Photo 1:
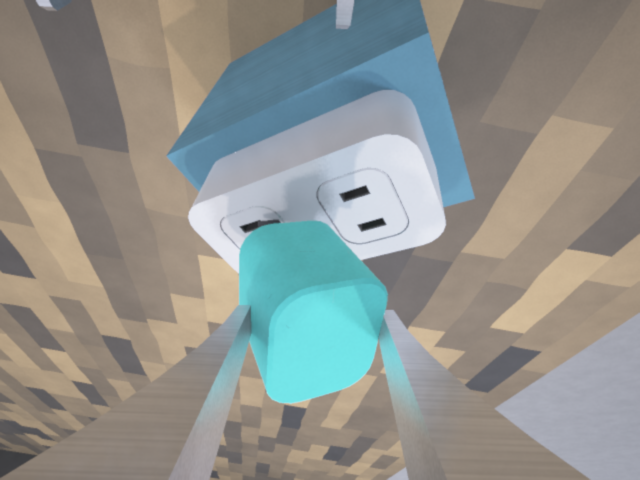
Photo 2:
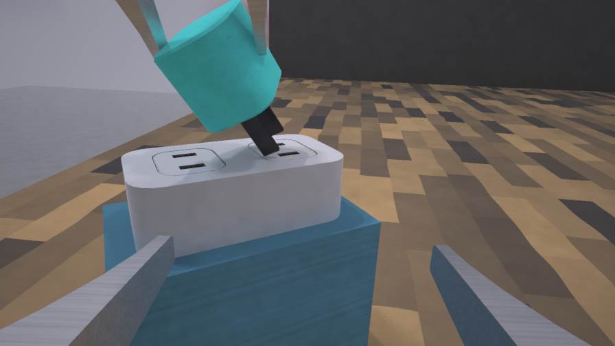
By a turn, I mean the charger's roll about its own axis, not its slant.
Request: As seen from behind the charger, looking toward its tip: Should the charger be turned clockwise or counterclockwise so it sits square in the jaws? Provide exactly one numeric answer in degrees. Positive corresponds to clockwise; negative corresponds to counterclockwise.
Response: -5

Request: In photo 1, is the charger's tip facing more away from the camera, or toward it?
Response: Away

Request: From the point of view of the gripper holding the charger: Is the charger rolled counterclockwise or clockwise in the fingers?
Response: Clockwise
